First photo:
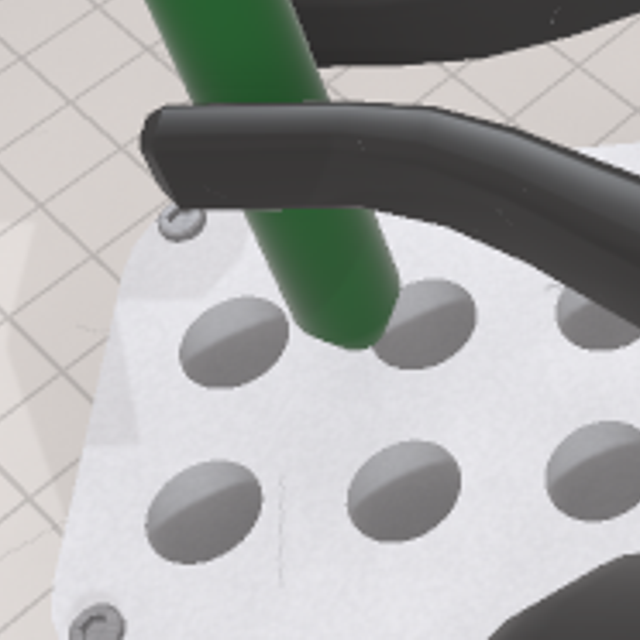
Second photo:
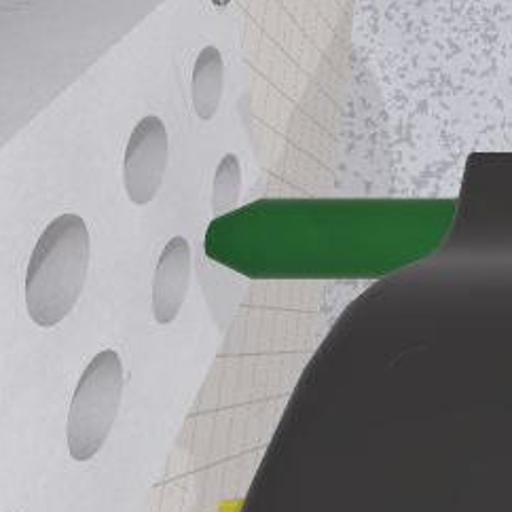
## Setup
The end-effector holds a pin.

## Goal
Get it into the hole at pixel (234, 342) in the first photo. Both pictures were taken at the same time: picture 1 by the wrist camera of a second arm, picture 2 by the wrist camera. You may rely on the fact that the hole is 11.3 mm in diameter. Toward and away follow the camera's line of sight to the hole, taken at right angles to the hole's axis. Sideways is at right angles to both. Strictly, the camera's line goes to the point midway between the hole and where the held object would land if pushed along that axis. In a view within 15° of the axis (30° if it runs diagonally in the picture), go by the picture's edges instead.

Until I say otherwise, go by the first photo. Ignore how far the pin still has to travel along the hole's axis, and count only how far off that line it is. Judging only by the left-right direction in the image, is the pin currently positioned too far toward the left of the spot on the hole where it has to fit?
No
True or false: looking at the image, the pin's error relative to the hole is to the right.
True
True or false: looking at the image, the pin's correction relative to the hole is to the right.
False
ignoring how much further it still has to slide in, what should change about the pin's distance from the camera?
make it farther
